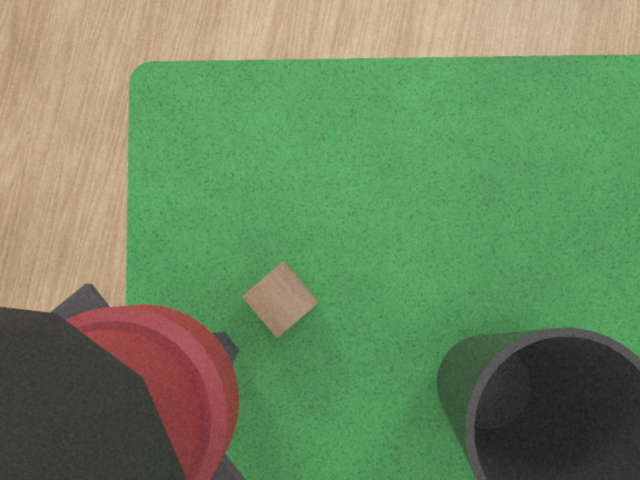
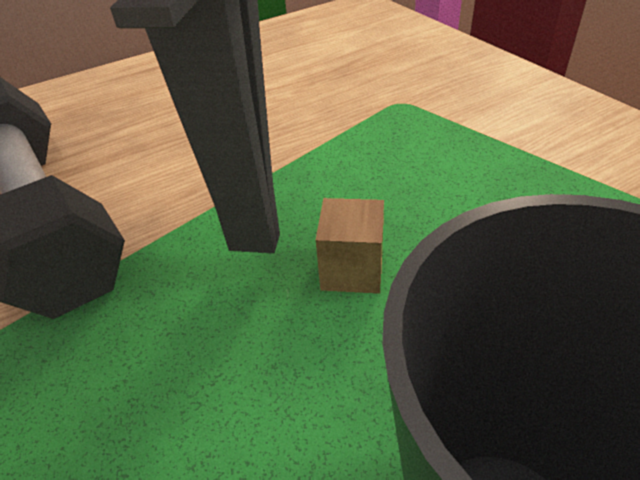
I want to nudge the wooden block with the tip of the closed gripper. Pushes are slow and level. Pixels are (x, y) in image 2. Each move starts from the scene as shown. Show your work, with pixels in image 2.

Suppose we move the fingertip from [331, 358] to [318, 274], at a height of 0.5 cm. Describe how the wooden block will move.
Center of mass: [351, 245]
Looking along the push, its line passes 1.7 cm left of the center of mass.
Pushing on the left turns it clockwise.
Answer: It slides, and turns clockwise by about 20° (seen from above).

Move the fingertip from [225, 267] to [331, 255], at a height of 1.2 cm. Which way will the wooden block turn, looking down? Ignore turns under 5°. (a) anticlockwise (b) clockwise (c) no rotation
Center of mass: [351, 245]
The line of the push goes through the center of mass.
That leaves almost no lever to turn it.
Answer: c

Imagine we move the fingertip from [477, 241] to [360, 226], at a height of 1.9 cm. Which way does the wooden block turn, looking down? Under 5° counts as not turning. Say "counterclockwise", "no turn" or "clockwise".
Center of mass: [351, 245]
Looking along the push, its line passes 1.2 cm right of the center of mass.
Pushing on the right turns it counterclockwise.
Answer: counterclockwise

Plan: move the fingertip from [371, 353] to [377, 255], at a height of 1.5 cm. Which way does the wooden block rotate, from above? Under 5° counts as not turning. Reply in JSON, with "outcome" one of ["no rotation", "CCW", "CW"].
Center of mass: [351, 245]
Looking along the push, its line passes 1.2 cm right of the center of mass.
Pushing on the right turns it counterclockwise.
Answer: {"outcome": "CCW"}

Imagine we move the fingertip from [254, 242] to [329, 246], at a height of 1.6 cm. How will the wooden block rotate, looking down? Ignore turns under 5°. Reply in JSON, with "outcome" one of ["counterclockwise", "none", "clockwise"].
Center of mass: [351, 245]
The line of the push goes through the center of mass.
That leaves almost no lever to turn it.
Answer: {"outcome": "none"}

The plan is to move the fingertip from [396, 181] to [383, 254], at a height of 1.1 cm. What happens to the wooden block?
Center of mass: [351, 245]
Looking along the push, its line passes 1.5 cm left of the center of mass.
Pushing on the left turns it clockwise.
Answer: It slides, and turns clockwise by about 30° (seen from above).
